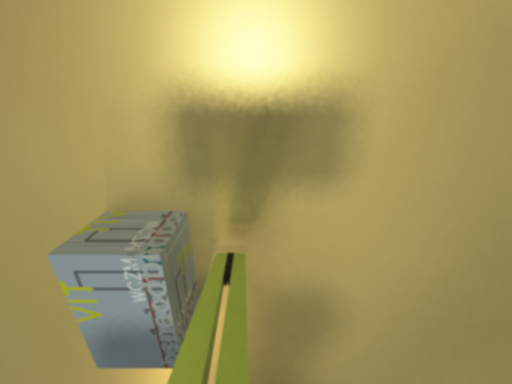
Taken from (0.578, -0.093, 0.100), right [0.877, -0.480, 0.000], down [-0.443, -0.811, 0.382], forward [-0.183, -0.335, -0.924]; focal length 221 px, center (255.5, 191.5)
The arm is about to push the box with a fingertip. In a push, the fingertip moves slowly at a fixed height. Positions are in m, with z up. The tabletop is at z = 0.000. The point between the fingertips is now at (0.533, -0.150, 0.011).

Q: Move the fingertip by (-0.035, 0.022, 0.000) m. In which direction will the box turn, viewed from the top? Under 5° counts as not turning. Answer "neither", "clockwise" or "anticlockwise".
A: anticlockwise

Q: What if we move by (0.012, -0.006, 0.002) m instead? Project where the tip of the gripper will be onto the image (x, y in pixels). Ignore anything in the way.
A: (257, 258)

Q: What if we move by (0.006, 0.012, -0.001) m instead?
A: (229, 233)

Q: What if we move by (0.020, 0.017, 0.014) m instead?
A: (249, 231)

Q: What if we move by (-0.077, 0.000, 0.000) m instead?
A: (113, 310)
